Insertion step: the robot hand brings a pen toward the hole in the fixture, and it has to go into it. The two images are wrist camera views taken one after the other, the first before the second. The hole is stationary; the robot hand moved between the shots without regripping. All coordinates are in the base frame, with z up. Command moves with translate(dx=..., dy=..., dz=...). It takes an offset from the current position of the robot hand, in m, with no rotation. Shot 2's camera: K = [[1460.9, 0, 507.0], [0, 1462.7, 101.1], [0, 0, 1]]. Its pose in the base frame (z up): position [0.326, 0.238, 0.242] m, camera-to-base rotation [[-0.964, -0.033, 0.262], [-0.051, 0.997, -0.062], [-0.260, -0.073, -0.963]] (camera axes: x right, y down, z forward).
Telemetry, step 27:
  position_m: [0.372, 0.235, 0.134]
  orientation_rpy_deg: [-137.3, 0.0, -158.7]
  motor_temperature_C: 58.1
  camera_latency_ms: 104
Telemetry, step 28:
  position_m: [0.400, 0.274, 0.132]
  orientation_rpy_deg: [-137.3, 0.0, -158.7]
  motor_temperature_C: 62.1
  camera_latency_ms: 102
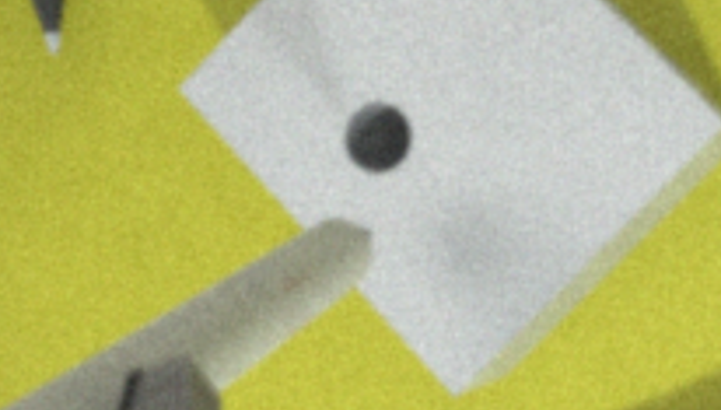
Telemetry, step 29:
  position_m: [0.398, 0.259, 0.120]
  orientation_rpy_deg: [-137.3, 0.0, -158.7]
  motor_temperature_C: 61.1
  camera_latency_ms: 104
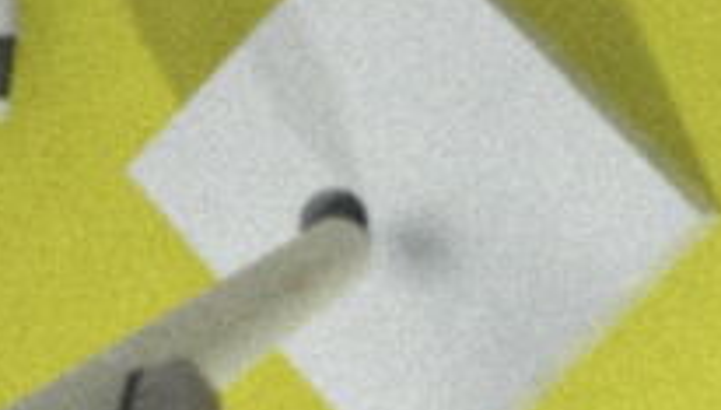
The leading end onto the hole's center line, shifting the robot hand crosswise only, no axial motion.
translate(dx=0.007, dy=-0.001, dz=0.000)
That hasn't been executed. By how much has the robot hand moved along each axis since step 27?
[0.026, 0.024, -0.014]
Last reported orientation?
[-137.3, 0.0, -158.7]
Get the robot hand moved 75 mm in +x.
translate(dx=0.075, dy=0.000, dz=0.000)
